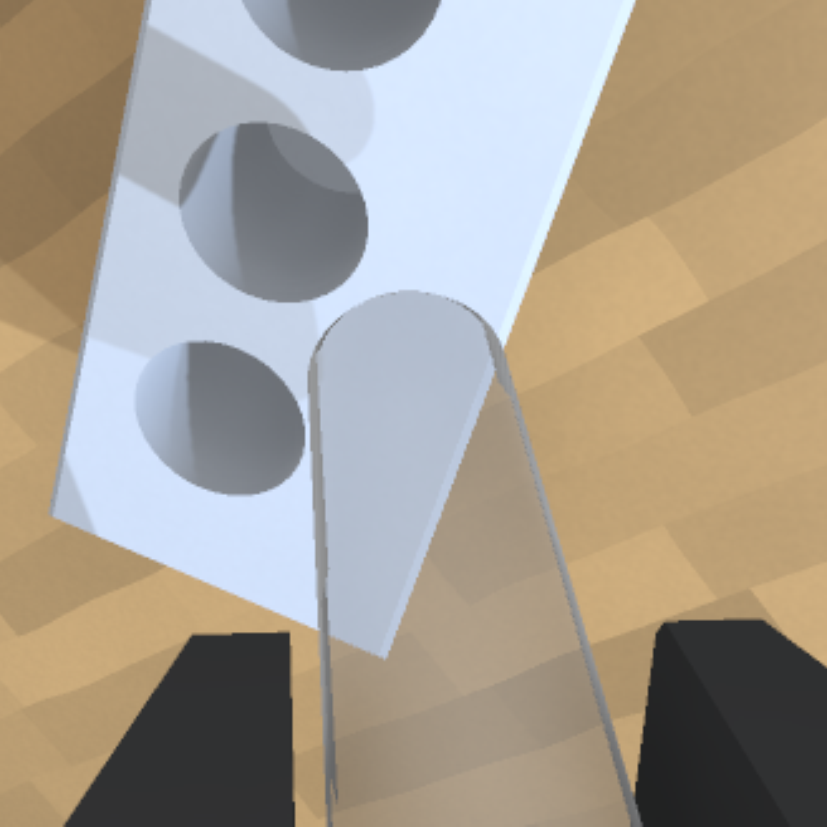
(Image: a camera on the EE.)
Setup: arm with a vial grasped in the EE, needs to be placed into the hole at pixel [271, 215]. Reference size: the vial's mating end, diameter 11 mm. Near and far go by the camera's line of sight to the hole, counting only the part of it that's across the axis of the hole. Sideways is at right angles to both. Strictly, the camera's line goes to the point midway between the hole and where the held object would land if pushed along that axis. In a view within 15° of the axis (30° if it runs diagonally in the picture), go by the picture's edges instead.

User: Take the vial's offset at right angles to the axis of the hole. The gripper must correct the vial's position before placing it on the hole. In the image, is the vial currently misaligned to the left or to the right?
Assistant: To the right
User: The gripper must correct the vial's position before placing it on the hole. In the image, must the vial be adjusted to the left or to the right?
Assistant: To the left
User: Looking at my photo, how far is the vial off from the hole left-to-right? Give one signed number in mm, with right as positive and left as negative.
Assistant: +11.7 mm
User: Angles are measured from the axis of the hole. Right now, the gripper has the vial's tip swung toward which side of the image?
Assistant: Left
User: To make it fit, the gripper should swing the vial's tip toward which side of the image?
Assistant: Right
